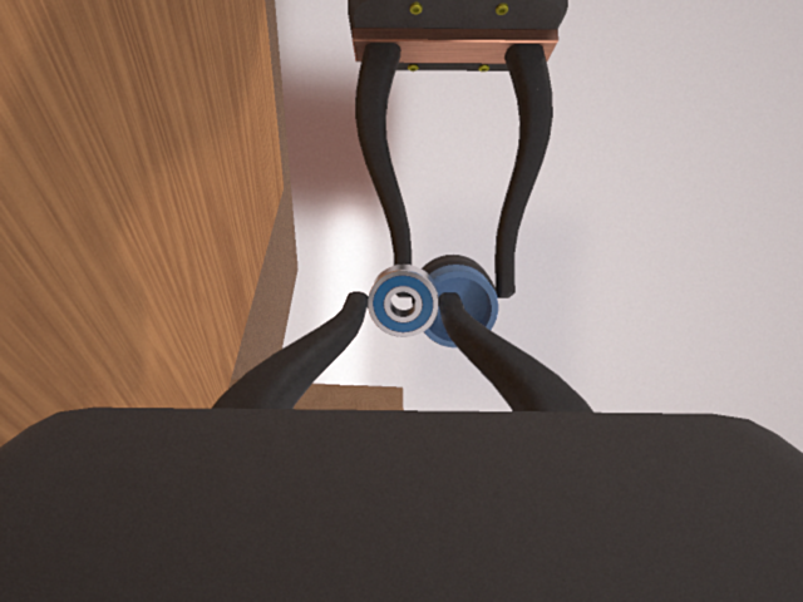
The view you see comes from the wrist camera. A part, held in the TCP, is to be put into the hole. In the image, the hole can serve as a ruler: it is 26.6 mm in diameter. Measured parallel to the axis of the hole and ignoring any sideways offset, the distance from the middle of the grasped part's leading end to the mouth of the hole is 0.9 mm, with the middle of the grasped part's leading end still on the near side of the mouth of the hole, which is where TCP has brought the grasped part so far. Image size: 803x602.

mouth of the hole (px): [457, 310]
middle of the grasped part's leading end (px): [403, 297]
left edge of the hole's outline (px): [423, 317]
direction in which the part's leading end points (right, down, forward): [0.04, -0.32, 0.95]
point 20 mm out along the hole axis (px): [464, 329]
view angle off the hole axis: 20.3°
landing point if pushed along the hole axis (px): [403, 296]
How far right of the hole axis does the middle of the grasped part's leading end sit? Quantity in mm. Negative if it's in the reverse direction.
-19.3
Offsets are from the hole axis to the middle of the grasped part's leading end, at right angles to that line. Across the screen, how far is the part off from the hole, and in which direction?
19.3 mm to the left
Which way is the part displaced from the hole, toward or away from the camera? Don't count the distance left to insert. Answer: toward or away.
toward
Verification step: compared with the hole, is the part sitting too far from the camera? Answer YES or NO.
NO
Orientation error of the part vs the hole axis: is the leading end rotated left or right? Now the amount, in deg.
right, 2.2°
